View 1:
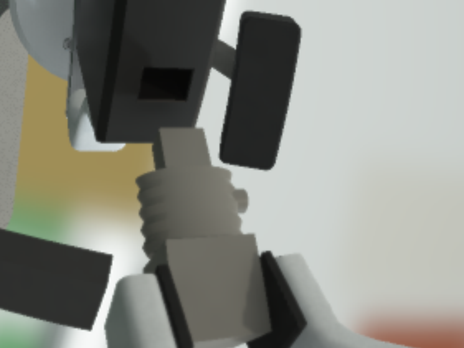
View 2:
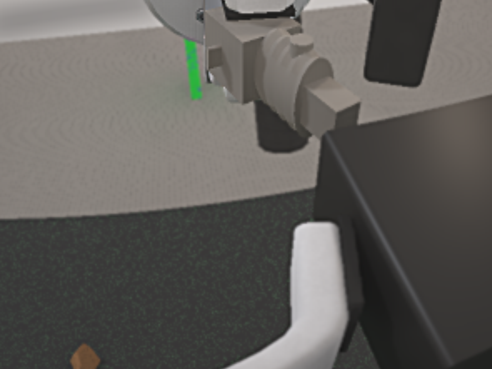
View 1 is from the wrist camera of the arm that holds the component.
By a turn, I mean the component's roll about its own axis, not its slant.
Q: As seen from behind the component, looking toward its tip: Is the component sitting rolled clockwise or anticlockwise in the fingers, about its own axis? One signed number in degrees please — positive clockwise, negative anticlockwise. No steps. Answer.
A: -0.8
